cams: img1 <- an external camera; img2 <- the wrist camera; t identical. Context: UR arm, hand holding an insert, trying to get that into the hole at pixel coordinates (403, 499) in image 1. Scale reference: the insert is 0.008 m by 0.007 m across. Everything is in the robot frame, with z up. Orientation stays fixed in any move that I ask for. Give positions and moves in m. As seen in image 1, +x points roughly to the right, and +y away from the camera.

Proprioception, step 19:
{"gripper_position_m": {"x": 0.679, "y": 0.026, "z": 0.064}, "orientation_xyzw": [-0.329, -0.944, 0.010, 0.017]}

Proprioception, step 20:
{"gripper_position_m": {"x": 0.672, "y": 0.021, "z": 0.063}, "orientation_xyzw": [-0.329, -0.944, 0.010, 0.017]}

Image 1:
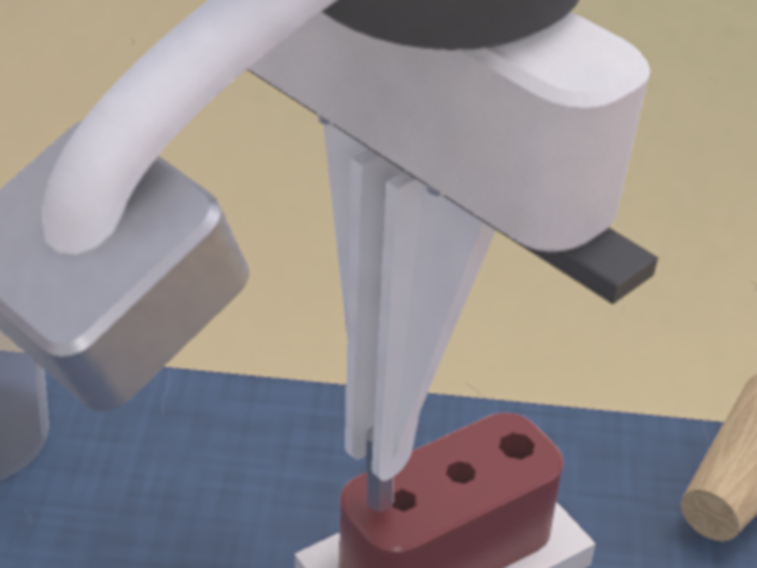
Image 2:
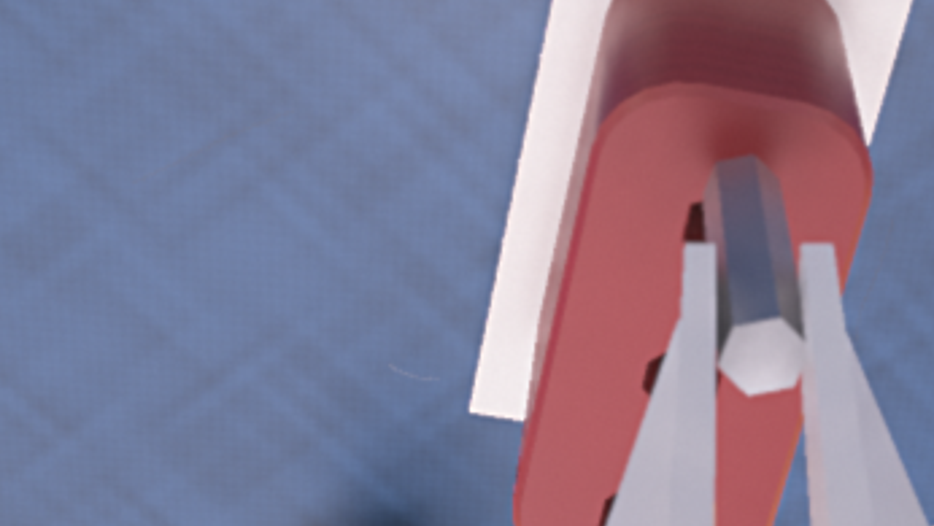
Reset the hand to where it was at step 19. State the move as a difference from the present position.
{"x": 0.007, "y": 0.005, "z": 0.001}
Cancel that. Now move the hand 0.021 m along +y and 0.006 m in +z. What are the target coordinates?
{"x": 0.672, "y": 0.042, "z": 0.069}
